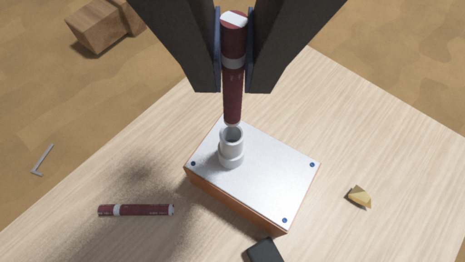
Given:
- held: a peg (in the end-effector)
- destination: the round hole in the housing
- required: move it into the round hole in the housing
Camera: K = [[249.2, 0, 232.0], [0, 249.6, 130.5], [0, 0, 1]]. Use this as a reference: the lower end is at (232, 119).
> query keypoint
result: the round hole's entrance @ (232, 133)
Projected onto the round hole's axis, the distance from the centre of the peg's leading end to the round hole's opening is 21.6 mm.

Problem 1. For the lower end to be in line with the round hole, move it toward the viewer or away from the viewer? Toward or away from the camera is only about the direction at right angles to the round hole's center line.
Away
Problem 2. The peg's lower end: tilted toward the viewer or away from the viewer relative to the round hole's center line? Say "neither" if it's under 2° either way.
Toward
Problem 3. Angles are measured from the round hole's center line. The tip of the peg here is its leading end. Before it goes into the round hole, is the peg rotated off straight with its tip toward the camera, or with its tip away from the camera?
It's rotated with its tip toward the camera.
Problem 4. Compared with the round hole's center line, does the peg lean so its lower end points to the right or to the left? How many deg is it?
0°
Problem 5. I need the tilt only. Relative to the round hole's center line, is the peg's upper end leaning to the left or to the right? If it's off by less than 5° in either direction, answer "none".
none
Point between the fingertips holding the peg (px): (233, 69)
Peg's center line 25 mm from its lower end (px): (232, 94)
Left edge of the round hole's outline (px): (222, 133)
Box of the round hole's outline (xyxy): [222, 124, 241, 142]
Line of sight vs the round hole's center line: 26°
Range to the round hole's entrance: 17.3 cm
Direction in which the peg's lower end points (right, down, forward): [-0.01, 0.49, 0.87]
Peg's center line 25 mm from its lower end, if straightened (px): (232, 96)
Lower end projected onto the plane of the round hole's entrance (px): (231, 134)
